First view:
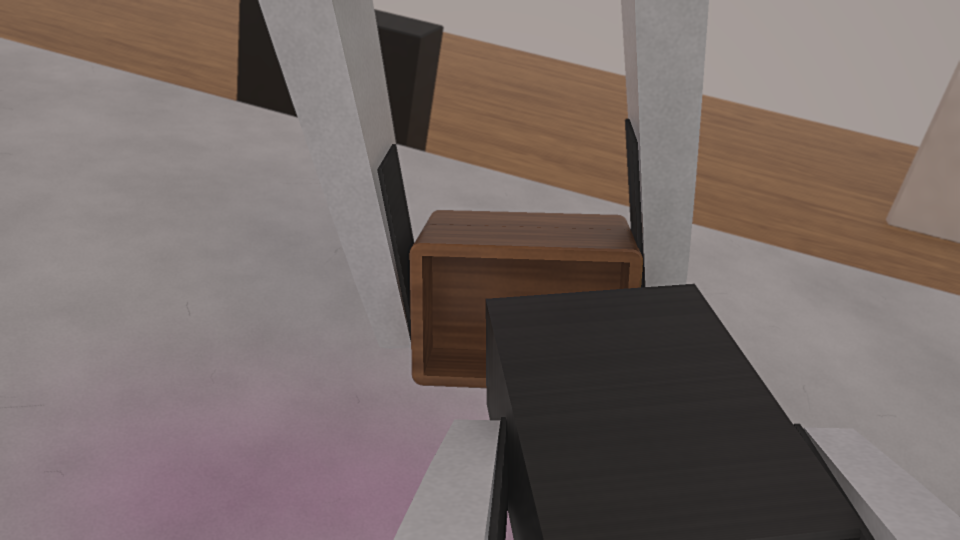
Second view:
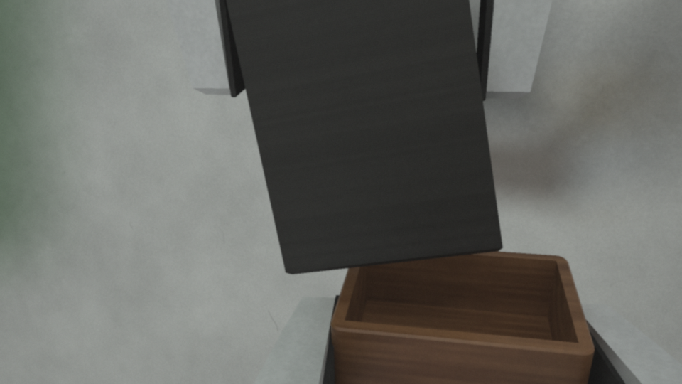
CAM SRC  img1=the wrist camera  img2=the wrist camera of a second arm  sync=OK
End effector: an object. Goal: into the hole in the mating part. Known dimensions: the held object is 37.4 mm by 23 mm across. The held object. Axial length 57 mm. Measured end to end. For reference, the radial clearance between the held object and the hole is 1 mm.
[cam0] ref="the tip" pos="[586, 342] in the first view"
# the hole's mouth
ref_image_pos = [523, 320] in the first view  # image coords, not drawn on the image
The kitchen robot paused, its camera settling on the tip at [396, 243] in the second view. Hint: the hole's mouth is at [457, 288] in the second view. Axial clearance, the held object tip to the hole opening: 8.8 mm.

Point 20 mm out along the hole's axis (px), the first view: [520, 362]
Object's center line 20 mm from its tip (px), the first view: [616, 413]
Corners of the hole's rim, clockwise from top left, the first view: [421, 255], [630, 262], [621, 383], [423, 375]
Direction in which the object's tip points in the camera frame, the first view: [-0.12, -0.49, 0.86]
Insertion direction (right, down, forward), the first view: [0.08, -0.30, 0.95]
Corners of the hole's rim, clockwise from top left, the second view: [365, 247], [556, 260], [578, 343], [344, 320]
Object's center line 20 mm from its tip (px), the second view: [378, 139]
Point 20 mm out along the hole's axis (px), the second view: [464, 194]
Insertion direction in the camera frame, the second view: [0.04, 0.90, 0.44]
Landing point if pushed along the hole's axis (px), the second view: [396, 282]
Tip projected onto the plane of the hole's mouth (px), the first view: [584, 325]
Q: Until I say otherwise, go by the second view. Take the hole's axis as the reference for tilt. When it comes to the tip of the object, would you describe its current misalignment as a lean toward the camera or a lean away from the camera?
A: Toward
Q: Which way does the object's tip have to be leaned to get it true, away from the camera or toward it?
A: Away
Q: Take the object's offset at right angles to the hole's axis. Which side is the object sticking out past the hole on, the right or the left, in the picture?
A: left
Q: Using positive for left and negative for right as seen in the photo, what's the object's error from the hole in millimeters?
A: +12 mm
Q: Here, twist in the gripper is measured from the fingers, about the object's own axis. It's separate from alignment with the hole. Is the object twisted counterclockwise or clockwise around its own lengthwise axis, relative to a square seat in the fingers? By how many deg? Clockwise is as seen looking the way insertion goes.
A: 1° clockwise
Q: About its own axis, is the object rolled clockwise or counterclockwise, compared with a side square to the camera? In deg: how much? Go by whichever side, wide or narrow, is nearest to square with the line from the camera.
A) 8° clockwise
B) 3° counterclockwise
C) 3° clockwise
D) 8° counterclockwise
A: A
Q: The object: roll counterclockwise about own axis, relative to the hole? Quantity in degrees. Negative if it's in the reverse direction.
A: 1
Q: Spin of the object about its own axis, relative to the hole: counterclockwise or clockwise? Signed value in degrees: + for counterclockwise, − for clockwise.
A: 1
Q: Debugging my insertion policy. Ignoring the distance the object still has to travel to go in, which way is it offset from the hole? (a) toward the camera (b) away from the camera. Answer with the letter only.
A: b
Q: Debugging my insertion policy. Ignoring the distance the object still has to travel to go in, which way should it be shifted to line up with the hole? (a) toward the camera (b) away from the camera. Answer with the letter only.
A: a
